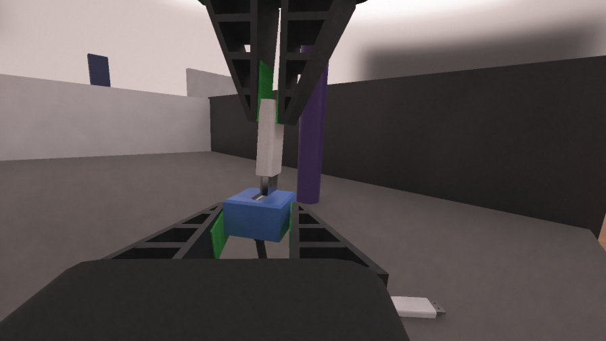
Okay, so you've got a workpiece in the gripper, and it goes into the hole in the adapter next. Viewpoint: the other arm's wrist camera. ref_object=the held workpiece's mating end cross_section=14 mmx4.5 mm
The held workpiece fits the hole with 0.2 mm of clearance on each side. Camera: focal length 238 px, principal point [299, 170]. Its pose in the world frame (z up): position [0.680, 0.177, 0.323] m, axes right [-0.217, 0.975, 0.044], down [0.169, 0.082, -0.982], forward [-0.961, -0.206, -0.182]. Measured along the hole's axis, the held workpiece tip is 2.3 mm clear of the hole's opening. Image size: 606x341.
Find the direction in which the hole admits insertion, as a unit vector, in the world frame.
[0.03, 0.00, -1.00]

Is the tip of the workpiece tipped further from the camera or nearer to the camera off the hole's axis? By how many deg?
0.0°

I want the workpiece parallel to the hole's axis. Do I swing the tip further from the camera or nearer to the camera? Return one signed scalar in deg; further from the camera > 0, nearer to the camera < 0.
0.0

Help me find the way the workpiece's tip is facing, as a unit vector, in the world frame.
[0.04, -0.03, -1.00]

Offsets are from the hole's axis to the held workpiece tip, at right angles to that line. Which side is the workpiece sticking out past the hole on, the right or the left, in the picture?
right

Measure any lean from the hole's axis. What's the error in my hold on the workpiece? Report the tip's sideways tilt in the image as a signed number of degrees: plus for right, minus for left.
-1.9°

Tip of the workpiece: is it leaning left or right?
Left.

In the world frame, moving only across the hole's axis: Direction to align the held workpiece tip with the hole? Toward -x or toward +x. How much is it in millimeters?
0.5 mm -x

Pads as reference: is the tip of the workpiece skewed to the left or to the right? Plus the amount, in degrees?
0.0°

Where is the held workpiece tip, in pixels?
[268, 192]

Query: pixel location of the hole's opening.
[260, 195]

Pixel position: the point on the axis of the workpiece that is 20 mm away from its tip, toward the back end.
[270, 151]

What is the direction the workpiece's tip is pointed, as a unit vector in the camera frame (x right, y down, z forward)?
[-0.08, 0.99, 0.15]

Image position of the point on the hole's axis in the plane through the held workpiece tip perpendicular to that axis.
[260, 191]

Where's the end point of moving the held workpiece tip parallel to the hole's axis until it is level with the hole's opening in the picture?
[267, 197]
